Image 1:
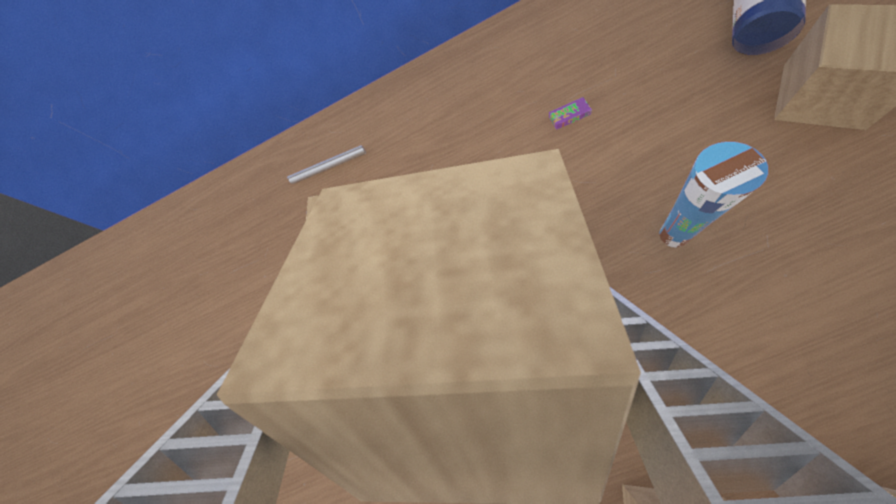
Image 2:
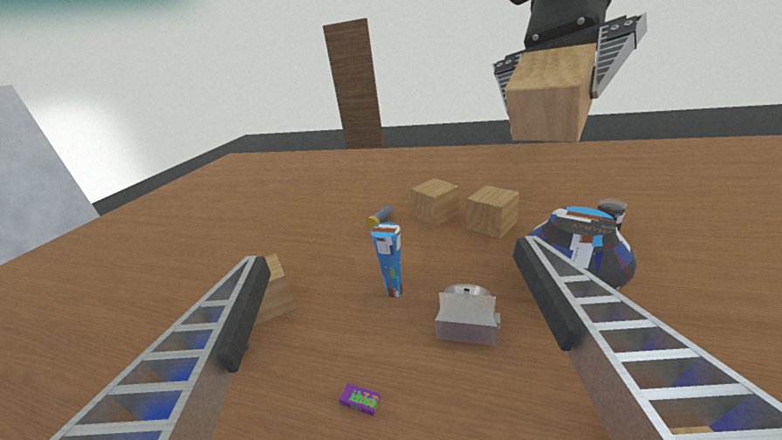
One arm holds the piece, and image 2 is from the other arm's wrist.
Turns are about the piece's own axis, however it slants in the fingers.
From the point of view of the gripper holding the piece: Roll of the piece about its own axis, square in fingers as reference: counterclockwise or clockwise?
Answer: counterclockwise

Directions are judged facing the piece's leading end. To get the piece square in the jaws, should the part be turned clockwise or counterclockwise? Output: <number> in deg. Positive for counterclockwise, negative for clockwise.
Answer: 9.1

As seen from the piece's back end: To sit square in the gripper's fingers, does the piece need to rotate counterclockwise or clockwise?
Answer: clockwise
